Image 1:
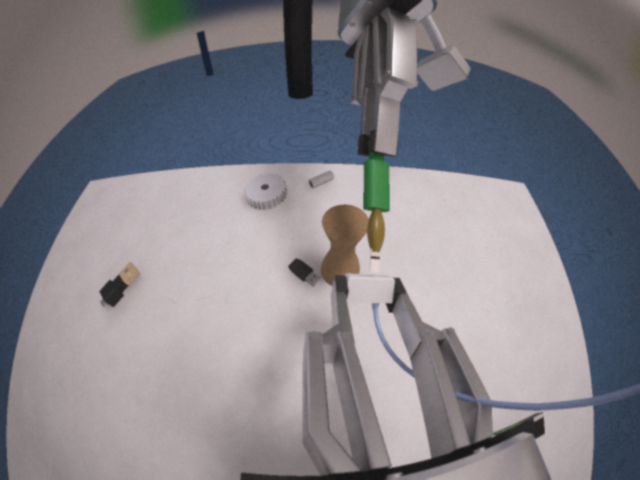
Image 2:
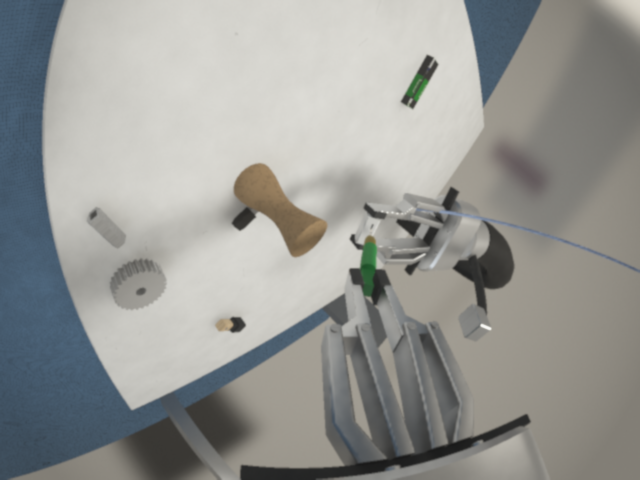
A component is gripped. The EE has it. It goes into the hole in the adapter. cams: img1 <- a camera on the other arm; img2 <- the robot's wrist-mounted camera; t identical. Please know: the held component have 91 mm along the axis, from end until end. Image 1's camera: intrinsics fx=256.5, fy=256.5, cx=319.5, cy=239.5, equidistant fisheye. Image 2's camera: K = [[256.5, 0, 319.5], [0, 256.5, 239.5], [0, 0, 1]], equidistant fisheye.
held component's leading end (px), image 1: (374, 272)
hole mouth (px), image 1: (378, 276)
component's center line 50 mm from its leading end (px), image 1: (376, 196)
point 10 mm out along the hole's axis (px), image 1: (380, 260)
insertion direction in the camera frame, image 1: [-0.08, 1.00, 0.03]
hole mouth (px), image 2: (371, 227)
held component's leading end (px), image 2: (370, 231)
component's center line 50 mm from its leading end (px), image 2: (368, 258)
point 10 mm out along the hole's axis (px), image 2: (372, 232)
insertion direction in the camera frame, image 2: [0.07, -0.49, 0.87]
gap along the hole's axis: 2 mm
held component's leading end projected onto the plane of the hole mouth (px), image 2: (370, 230)
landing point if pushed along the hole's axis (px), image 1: (374, 276)
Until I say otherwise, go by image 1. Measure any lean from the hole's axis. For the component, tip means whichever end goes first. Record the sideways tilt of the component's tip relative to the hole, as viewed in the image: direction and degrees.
Right, 2.9°
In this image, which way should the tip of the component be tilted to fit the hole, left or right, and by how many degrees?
Left, 2.9 degrees
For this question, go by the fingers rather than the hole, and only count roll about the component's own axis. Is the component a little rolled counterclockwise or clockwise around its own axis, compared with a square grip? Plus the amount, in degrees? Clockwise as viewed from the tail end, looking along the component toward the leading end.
Unclear from this view: probably between 6.0° clockwise and 30.0° counterclockwise. A closer look or another angle would help.
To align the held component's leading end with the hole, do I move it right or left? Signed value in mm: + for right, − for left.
3
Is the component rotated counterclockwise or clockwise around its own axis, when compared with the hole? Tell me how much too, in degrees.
Unclear from this view: somewhere between 8.0° counterclockwise and 44.0° counterclockwise. I'd look again from closer, or from another side.
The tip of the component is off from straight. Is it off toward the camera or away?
toward
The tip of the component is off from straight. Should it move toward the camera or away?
away
